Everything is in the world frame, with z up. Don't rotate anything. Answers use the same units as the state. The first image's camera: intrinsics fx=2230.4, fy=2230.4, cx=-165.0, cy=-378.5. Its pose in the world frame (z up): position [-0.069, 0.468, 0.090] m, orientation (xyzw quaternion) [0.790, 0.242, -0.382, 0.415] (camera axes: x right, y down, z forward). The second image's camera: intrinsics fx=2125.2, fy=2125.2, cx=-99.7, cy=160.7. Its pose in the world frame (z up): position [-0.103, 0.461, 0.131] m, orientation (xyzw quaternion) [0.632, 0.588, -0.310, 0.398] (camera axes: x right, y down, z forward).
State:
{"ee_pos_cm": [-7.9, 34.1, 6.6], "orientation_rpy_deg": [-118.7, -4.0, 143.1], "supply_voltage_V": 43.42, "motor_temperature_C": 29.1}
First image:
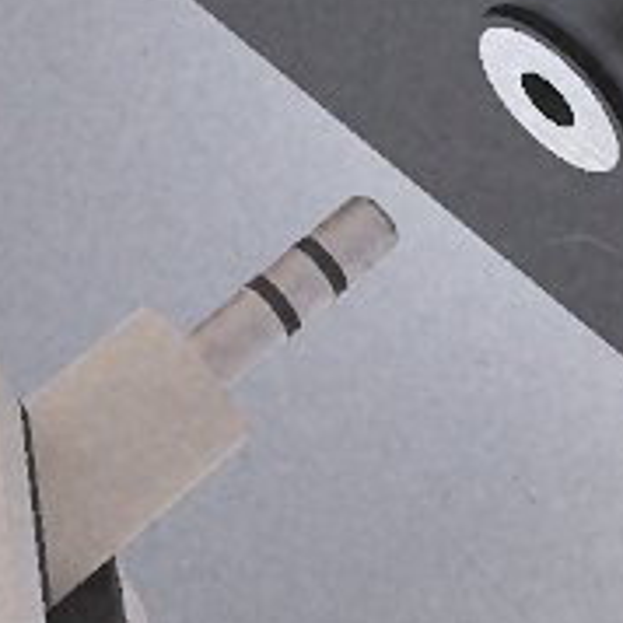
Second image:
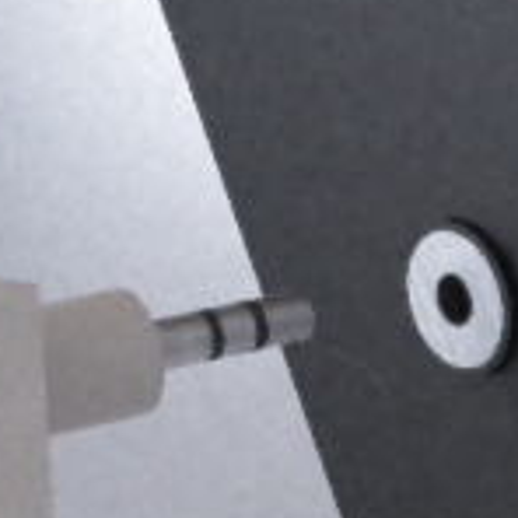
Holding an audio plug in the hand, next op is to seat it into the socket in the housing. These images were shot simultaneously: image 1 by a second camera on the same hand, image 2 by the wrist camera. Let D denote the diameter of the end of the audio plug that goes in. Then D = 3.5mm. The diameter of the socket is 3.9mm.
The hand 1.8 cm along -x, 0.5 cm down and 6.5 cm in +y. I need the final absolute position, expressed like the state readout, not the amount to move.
[-9.7, 40.6, 6.1]
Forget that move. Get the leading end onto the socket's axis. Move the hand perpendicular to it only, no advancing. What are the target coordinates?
[-7.8, 34.3, 6.6]
